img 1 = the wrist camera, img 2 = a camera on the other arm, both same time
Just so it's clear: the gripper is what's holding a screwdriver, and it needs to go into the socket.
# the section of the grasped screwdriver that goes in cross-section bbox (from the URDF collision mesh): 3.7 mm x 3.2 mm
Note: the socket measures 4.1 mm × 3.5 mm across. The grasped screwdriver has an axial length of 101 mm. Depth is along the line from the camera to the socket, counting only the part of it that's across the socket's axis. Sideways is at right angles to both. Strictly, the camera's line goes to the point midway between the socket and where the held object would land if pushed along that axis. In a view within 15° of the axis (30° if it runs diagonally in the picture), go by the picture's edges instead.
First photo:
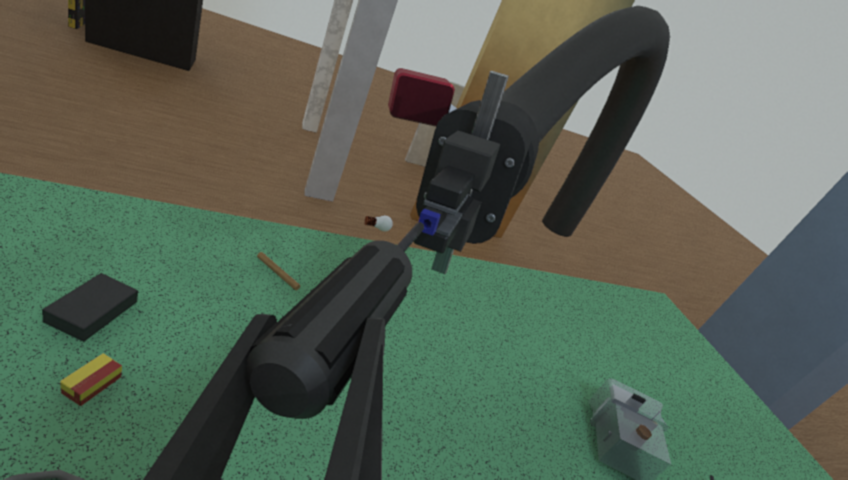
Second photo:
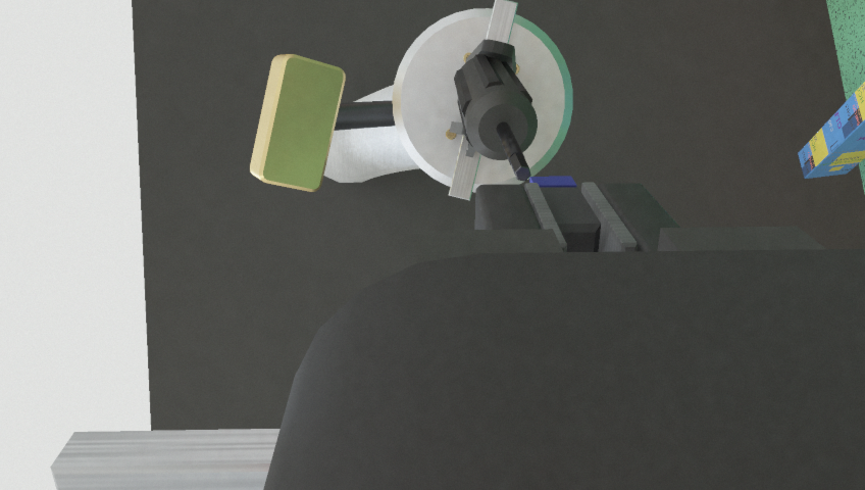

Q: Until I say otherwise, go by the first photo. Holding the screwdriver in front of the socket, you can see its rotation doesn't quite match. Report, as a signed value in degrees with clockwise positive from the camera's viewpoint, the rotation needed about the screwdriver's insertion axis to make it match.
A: +13 degrees
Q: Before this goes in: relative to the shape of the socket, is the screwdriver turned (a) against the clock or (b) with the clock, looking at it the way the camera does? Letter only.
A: a
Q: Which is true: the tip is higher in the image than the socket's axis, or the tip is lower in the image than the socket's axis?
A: Higher
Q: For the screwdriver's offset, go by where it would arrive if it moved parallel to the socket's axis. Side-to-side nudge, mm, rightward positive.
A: -1 mm
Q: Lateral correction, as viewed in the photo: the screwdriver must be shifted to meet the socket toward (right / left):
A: Left
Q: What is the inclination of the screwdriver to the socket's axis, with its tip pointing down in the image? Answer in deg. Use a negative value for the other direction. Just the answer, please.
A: 0
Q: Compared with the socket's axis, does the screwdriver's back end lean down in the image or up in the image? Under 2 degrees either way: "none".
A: none
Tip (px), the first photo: (420, 226)
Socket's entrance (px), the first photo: (426, 224)
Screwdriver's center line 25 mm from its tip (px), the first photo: (399, 249)
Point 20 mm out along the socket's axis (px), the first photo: (412, 241)
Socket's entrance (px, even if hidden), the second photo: (549, 194)
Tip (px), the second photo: (523, 173)
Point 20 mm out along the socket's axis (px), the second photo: (534, 163)
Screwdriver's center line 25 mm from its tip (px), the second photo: (509, 142)
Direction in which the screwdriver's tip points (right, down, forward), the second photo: [0.02, 0.41, -0.91]
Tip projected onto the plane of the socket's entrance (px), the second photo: (531, 193)
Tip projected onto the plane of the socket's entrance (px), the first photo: (428, 216)
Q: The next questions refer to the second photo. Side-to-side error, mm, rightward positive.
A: -3 mm
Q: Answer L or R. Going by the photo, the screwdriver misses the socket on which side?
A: L
